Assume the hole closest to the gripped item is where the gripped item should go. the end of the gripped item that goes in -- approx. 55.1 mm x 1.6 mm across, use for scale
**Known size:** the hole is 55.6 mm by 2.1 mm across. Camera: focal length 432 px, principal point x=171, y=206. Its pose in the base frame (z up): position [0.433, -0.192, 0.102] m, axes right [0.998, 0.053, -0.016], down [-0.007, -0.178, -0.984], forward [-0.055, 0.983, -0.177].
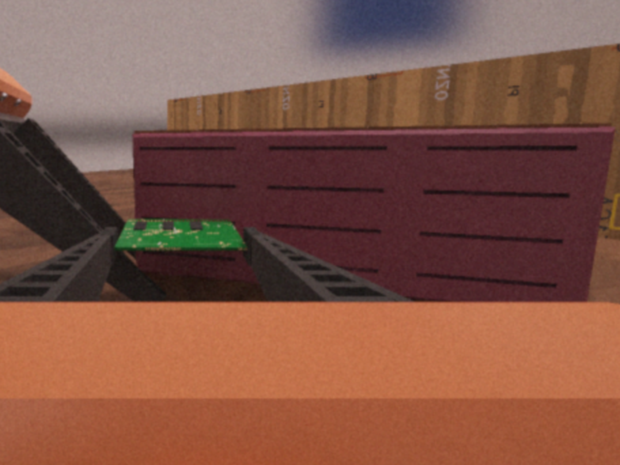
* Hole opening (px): x=186, y=220
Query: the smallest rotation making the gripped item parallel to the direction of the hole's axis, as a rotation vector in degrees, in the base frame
[0, 0, -19]
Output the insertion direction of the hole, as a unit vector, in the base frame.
[0.28, 0.96, 0.00]
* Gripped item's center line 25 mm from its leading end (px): x=179, y=231
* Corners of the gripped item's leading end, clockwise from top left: x=129, y=219, x=228, y=219, x=227, y=222, x=129, y=222
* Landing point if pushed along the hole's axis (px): x=184, y=217
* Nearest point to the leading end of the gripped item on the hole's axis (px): x=180, y=224
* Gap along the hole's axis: 11.0 mm
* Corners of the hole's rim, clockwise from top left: x=142, y=216, x=234, y=221, x=234, y=225, x=142, y=220
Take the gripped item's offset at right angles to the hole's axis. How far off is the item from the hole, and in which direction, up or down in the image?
2.0 mm up
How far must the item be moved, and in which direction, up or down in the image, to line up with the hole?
2.0 mm down
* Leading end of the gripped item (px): x=178, y=221
